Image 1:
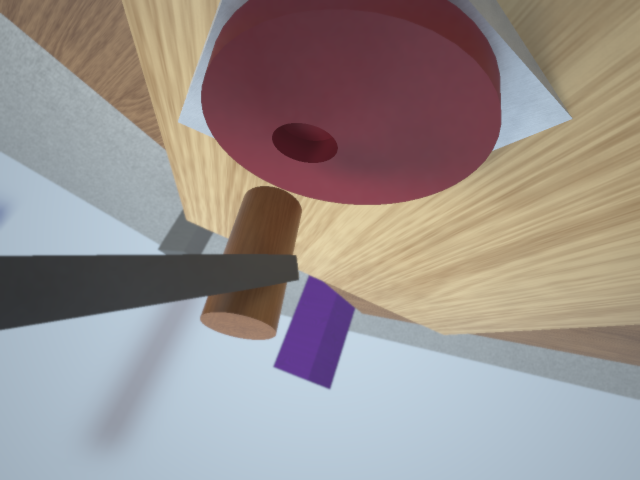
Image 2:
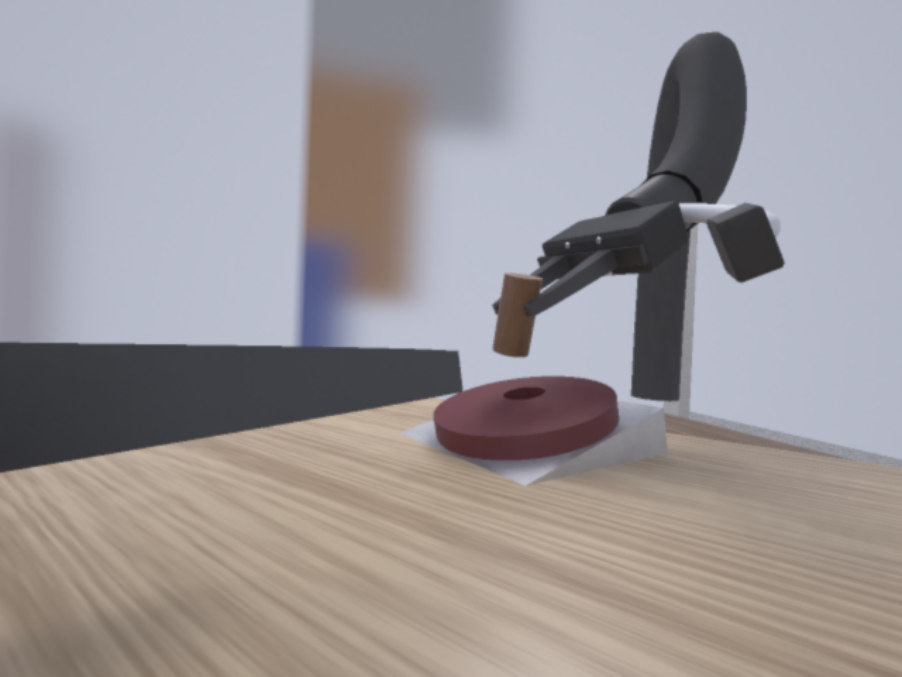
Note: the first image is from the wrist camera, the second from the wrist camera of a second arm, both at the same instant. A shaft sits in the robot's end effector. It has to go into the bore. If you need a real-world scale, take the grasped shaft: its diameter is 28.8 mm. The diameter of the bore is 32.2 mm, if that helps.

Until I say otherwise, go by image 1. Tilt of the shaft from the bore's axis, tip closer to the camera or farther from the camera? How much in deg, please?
farther, 17°
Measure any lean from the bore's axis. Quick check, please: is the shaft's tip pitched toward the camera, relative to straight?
No
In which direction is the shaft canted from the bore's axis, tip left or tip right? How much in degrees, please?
right, 3°
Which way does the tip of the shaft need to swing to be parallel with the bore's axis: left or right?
left
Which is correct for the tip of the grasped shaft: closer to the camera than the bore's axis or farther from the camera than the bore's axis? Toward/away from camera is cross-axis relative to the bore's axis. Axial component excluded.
farther
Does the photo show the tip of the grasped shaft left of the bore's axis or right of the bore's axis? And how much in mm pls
left, 9.4 mm
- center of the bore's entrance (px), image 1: [304, 144]
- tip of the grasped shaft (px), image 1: [272, 207]
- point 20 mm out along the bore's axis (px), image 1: [298, 181]
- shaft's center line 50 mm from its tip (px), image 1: [245, 303]
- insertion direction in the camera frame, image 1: [0.14, -0.95, 0.29]
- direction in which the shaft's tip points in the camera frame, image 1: [0.13, -0.81, 0.57]
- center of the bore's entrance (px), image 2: [524, 393]
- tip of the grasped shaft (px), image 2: [510, 351]
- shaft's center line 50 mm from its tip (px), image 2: [521, 288]
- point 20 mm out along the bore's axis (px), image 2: [520, 367]
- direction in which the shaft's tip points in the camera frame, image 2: [-0.13, 0.96, 0.26]
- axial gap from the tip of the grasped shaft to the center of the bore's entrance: 30.8 mm
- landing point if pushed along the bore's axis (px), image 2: [515, 389]
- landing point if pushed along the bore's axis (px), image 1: [283, 152]
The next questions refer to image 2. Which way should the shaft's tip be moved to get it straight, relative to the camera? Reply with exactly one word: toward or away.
toward
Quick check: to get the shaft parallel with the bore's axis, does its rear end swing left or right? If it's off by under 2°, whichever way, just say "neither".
left
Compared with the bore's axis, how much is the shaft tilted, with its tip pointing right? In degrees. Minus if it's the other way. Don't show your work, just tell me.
-17
